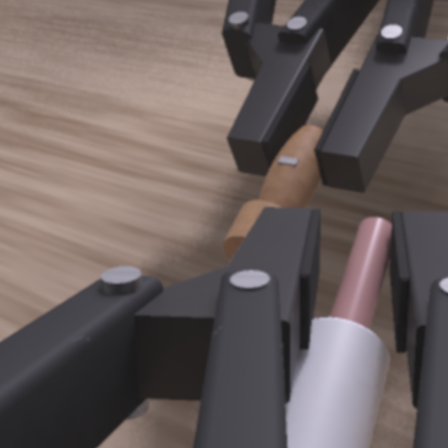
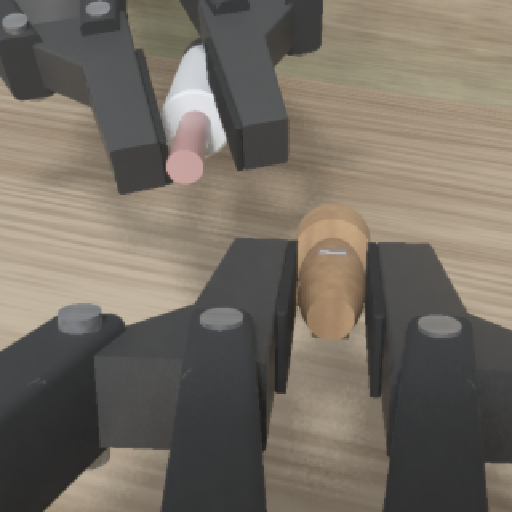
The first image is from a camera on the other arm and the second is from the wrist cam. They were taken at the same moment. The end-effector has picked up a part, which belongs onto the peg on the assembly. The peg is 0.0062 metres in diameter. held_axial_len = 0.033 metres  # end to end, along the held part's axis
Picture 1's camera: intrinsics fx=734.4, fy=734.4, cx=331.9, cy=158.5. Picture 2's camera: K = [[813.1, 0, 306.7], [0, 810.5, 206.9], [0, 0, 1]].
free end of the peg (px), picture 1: (377, 230)
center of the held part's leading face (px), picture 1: (253, 258)
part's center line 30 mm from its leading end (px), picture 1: (309, 145)
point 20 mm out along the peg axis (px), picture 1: (401, 151)
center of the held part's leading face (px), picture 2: (333, 237)
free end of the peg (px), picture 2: (184, 167)
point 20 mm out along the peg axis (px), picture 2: (172, 215)
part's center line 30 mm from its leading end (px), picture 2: (330, 310)
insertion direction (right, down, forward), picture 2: [-0.05, -0.40, 0.92]
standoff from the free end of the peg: 1.0 mm
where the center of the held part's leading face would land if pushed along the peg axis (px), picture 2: (332, 235)
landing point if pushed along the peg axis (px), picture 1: (251, 262)
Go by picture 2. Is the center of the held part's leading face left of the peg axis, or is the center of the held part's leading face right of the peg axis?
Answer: right
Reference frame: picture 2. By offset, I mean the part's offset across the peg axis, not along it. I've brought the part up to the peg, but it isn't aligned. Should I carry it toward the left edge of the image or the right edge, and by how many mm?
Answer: The left edge, 25.4 mm
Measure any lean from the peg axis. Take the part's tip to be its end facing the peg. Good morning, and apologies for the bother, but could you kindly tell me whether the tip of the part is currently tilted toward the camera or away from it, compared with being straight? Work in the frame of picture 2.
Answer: Away
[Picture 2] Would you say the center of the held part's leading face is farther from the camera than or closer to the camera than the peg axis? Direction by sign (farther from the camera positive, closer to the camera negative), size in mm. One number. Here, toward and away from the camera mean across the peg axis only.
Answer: +12.5
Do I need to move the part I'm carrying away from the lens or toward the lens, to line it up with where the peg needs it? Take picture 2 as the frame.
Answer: I need to move it toward the lens.
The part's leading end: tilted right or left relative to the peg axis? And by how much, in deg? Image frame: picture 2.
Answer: right, 5°
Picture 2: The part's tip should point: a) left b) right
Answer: a
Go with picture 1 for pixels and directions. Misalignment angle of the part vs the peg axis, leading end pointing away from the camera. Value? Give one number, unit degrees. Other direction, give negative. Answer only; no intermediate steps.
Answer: +7
